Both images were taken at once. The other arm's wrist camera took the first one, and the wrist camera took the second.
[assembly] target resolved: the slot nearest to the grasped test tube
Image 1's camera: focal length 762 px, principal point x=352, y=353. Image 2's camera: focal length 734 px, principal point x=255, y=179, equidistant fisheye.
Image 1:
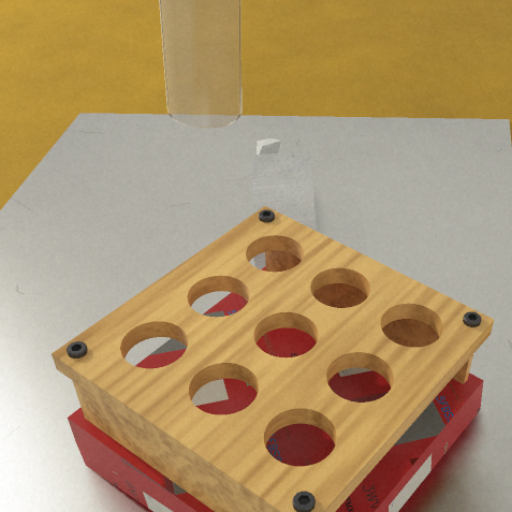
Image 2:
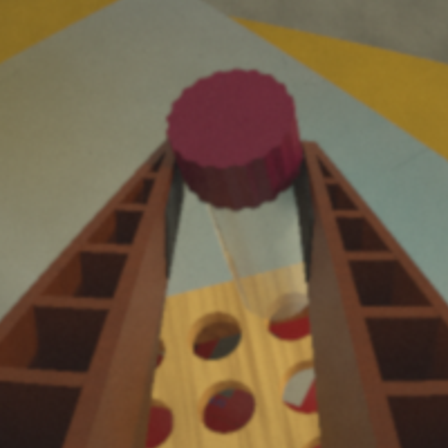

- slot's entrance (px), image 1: x=218, y=295
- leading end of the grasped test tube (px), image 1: x=205, y=114
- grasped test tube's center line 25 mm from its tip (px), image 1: x=201, y=19
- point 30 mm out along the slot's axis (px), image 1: x=211, y=222
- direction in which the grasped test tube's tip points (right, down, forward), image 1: [-0.09, 0.75, 0.65]
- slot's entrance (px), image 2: x=309, y=386
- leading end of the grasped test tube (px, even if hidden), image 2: x=276, y=287
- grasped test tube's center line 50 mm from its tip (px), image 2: x=246, y=175
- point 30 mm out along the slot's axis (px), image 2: x=296, y=345
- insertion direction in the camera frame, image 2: [0.19, 0.65, 0.73]
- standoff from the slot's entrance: 65.7 mm
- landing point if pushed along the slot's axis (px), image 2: x=309, y=390
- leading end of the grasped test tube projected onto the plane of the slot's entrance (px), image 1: x=222, y=293
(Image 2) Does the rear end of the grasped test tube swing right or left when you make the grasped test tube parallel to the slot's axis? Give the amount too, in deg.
left, 1°
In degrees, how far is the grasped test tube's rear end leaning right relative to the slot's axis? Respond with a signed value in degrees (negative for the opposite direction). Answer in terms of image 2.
1
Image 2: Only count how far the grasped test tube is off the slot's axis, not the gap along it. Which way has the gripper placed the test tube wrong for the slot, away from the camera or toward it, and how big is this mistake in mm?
Toward the camera, 1.6 mm.
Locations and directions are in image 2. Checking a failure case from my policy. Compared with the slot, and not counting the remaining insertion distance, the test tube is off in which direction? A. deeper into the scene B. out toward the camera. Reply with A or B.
B
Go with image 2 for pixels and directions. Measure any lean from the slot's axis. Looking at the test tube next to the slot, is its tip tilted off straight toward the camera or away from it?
Its tip is tilted off away from the camera.
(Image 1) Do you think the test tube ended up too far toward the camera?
No
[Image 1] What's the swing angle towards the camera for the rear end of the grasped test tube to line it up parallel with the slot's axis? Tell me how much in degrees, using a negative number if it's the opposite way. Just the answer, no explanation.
5
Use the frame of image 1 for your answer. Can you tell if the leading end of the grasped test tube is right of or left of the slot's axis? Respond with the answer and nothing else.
right
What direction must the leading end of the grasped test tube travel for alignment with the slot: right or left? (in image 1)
left
